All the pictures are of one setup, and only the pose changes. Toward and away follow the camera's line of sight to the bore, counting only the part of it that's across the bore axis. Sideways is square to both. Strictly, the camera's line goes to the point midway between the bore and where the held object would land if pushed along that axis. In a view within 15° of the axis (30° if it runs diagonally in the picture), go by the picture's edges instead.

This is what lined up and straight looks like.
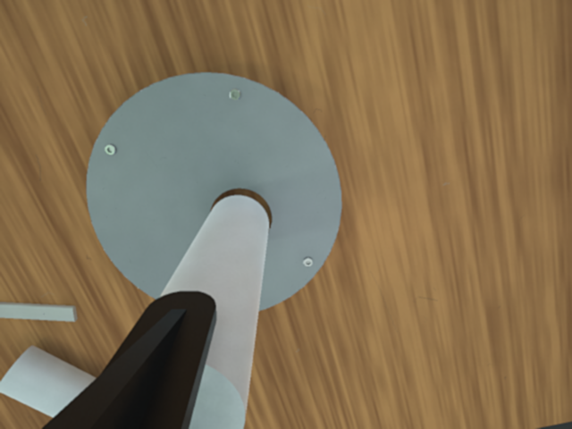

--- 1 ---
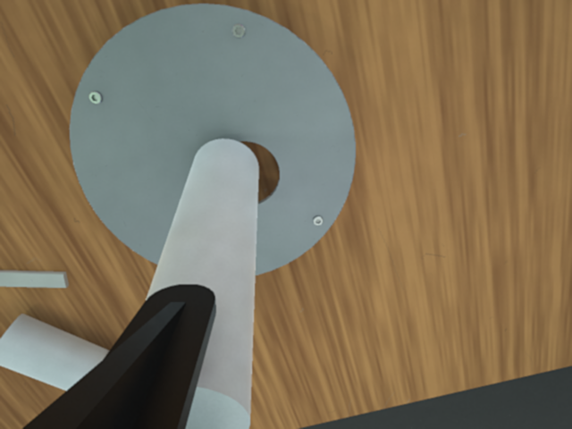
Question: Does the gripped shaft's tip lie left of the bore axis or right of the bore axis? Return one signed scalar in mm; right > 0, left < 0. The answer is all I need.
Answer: -9

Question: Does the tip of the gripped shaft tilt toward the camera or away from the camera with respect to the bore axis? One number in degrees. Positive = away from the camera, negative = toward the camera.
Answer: -10

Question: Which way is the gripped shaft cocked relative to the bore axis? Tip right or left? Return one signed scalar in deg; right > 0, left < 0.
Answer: -2
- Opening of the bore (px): [245, 174]
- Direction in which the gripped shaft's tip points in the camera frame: [-0.04, -0.58, 0.81]

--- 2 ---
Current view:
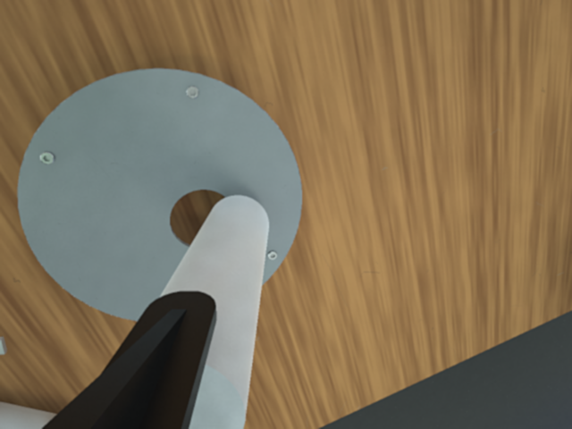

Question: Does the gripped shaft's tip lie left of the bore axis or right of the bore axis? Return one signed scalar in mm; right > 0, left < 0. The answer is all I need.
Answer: +15

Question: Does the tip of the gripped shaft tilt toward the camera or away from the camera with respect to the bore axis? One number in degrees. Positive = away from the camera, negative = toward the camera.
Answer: +7

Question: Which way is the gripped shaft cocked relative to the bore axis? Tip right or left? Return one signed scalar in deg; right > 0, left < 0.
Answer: +15
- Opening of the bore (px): [203, 220]
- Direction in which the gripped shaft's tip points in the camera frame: [0.00, -0.33, 0.95]

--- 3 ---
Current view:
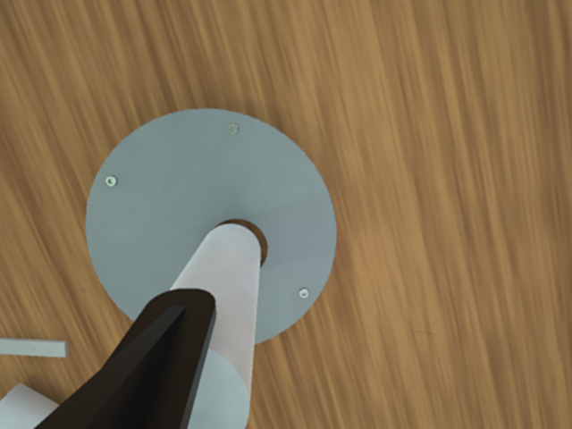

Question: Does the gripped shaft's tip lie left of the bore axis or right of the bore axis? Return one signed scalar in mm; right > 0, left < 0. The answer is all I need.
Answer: -2

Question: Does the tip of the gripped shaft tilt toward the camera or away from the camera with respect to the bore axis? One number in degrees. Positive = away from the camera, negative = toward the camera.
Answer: +3

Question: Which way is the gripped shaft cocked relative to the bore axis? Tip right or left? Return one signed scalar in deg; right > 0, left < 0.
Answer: -2
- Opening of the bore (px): [237, 248]
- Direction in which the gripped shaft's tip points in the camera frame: [-0.05, -0.18, 0.98]

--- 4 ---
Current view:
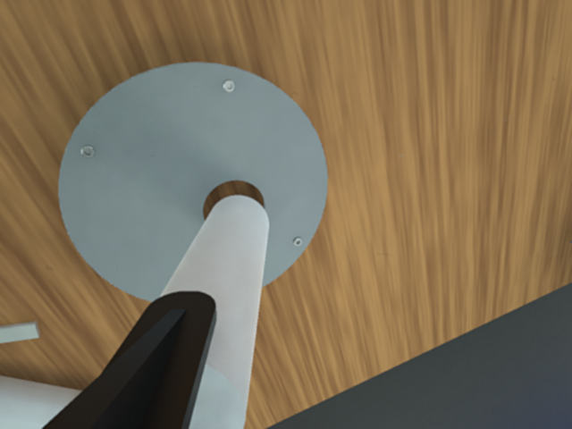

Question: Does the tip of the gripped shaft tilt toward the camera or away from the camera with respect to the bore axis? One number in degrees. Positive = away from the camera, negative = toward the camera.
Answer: +13

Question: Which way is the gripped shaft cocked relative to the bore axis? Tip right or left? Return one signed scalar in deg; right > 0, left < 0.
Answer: +14
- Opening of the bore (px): [234, 209]
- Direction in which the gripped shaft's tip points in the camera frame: [0.00, -0.33, 0.95]

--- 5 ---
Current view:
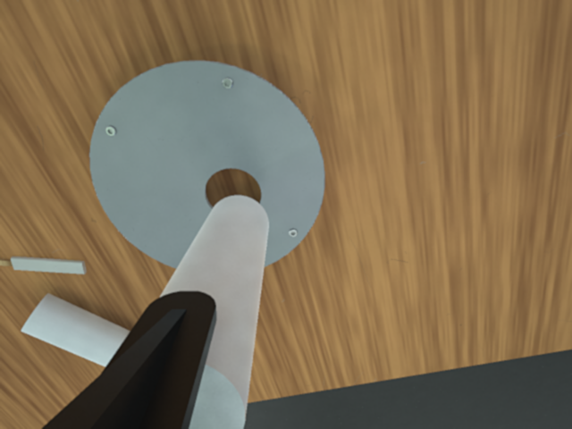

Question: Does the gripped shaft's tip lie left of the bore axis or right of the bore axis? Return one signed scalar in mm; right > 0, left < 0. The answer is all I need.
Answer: +6

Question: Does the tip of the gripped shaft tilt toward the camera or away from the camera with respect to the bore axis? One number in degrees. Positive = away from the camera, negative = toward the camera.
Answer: +10

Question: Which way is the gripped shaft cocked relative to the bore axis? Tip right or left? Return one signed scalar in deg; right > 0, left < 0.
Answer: +3
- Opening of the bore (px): [233, 194]
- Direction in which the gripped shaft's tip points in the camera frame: [0.00, -0.33, 0.95]

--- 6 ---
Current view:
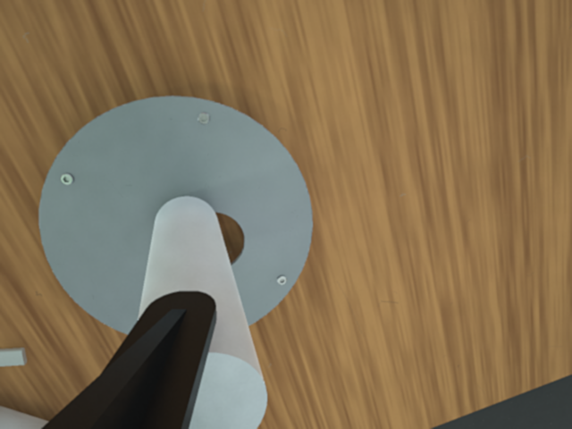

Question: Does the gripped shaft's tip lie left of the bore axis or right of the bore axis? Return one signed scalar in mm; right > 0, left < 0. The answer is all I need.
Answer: -12

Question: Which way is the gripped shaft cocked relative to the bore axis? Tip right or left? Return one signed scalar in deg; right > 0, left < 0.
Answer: -5
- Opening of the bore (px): [212, 242]
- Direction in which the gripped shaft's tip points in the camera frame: [-0.26, -0.32, 0.91]

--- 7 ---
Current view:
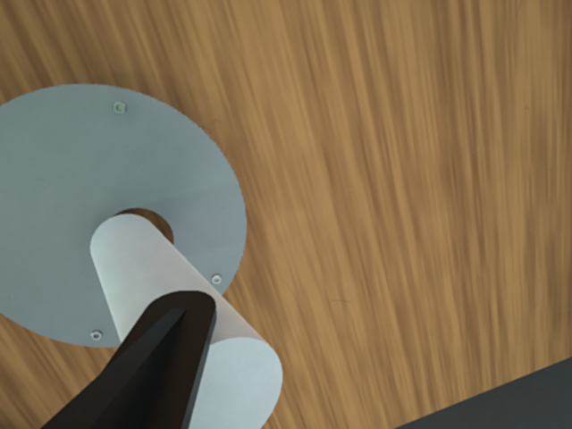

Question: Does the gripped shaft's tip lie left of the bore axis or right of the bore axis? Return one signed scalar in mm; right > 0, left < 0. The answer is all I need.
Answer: -4

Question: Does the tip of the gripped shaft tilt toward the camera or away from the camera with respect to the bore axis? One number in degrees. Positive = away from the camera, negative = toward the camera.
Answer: +13

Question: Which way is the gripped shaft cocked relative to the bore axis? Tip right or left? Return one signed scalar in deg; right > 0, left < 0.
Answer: -17
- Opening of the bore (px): [138, 240]
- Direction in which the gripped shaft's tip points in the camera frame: [-0.53, -0.23, 0.81]
